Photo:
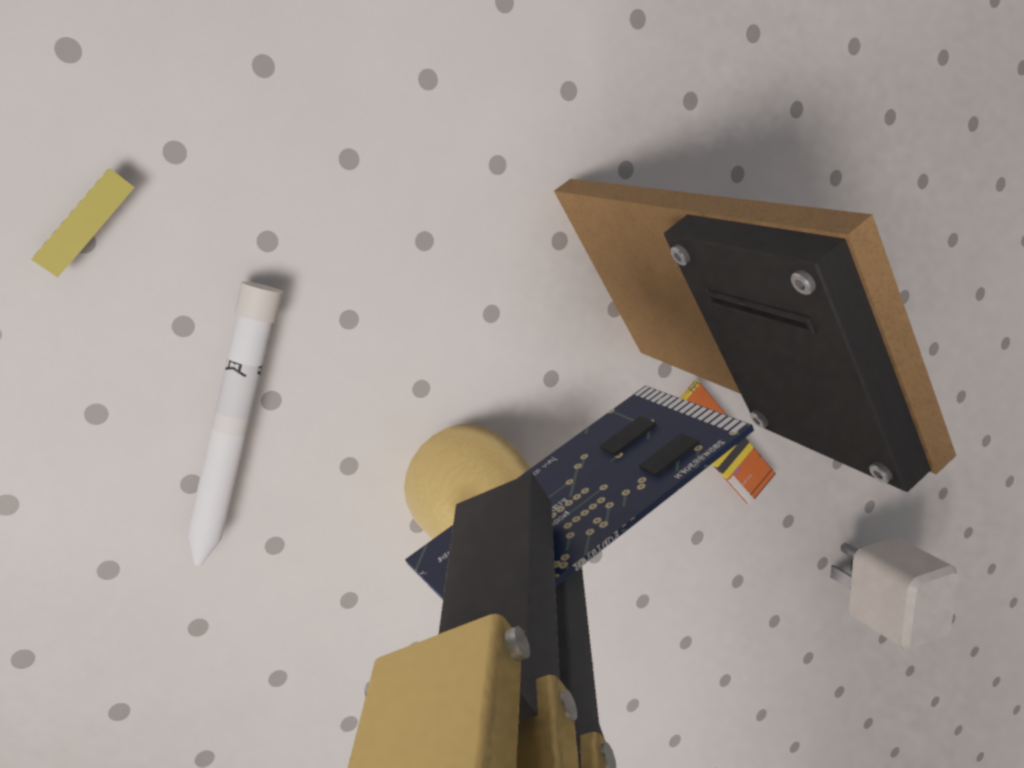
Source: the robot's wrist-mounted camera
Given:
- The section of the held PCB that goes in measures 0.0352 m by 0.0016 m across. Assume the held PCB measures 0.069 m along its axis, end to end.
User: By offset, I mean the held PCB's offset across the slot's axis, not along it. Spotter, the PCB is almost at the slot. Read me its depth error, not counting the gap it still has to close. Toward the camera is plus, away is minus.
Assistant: +19.3 mm
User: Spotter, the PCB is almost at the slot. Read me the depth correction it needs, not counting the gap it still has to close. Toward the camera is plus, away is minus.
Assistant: -19.3 mm
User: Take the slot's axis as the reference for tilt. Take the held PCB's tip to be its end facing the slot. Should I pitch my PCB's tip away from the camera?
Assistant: No.
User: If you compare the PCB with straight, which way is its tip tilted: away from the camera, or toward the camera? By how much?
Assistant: Away from the camera, 8 degrees
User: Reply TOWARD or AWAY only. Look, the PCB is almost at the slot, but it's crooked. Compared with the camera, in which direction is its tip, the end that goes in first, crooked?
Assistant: AWAY
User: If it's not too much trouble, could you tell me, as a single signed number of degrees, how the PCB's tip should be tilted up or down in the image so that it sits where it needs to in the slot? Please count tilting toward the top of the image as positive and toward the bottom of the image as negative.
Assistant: +3°
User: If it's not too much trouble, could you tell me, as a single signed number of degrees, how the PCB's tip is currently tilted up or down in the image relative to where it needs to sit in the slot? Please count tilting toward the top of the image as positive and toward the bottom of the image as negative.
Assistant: -3°
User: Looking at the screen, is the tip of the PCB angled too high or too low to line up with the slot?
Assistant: Too low
